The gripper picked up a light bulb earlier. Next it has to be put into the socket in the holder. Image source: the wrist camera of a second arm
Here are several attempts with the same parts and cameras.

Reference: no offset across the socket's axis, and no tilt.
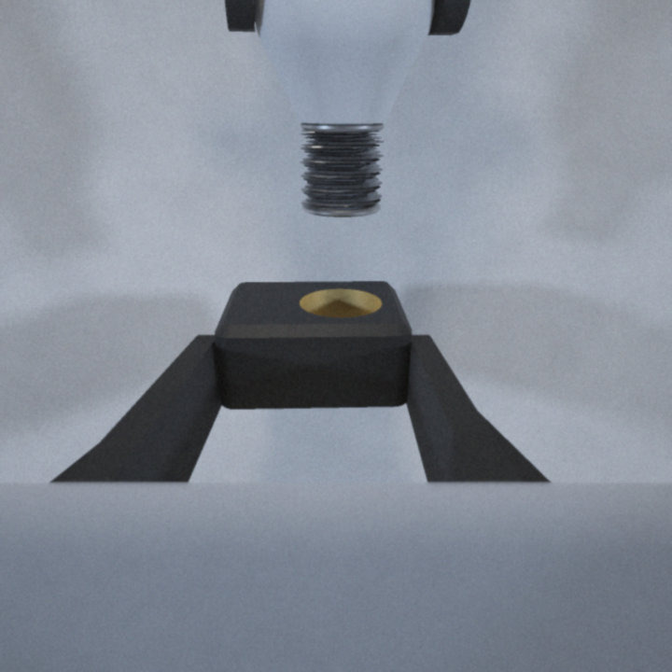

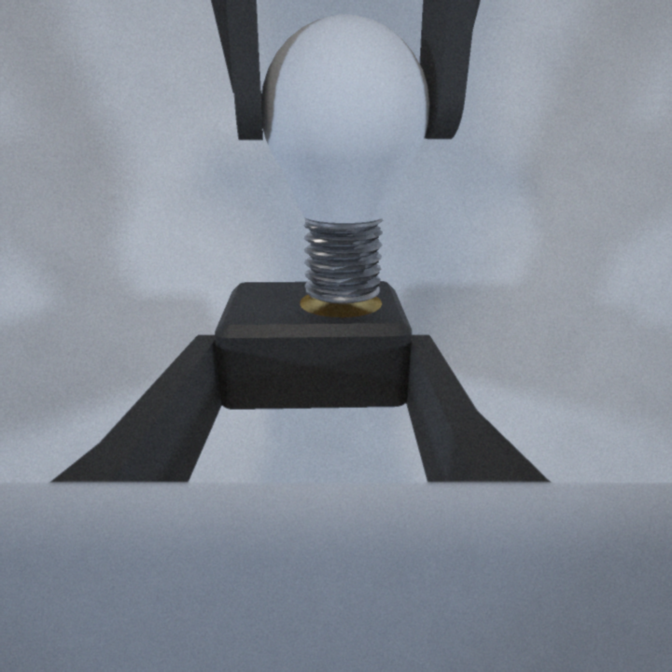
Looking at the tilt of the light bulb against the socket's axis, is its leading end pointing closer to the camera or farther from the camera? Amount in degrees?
closer, 0.5°
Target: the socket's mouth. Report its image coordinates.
(340, 302)

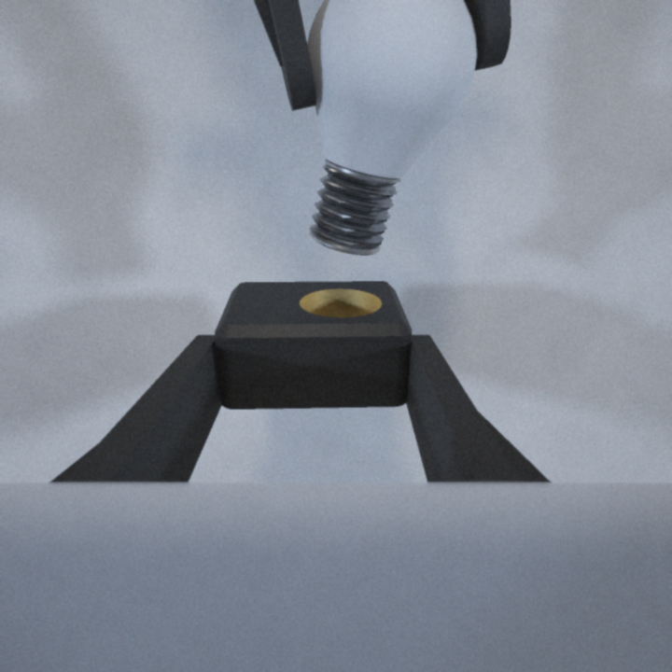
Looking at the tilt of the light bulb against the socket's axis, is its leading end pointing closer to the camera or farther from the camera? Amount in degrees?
farther, 2.7°
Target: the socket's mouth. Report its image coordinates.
(340, 302)

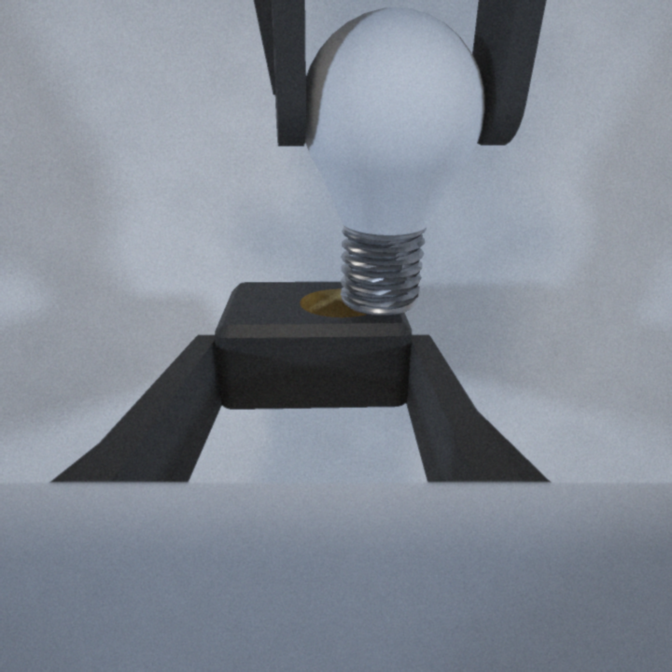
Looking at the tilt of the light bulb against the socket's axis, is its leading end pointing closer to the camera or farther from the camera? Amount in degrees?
farther, 4.9°
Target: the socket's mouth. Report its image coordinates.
(340, 302)

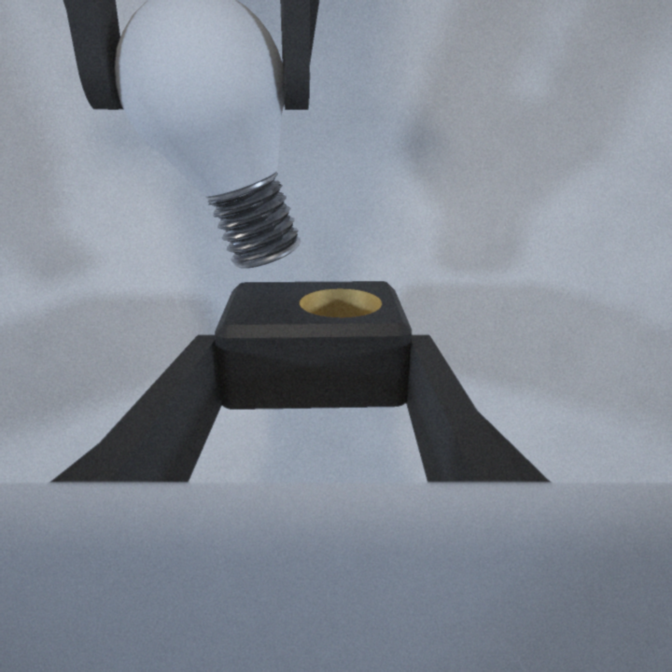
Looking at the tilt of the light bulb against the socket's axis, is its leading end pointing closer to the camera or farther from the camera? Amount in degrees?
farther, 2.9°
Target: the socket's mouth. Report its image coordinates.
(340, 302)
